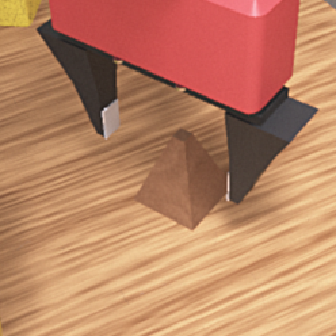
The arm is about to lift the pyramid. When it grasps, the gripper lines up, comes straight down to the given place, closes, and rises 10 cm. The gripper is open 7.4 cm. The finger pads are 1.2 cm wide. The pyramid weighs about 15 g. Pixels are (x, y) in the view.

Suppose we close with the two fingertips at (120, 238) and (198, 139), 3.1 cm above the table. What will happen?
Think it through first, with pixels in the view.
Way in: clear.
The fingers overlap it by 1.1 cm from their tips.
Width at the pads: 1.4 cm
Once gripped, the pads press on it about 20° from head-on.
Weight: about 15 g
Center of mass: (183, 175), 0.3 cm horizontally from the middle of where it's gripped
The pads can hold that.
Answer: It's held firmly, and lifts cleanly.
